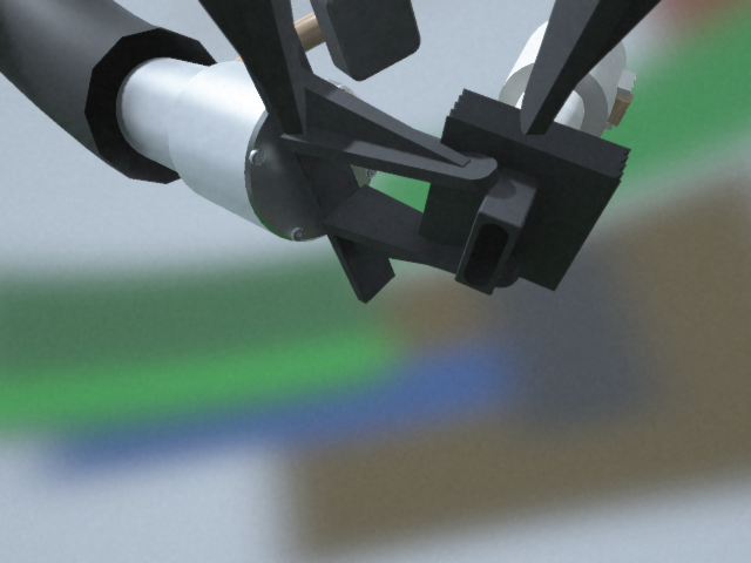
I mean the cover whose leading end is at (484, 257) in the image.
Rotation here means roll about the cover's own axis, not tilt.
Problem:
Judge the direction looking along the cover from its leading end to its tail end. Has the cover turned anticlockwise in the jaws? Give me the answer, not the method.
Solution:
no
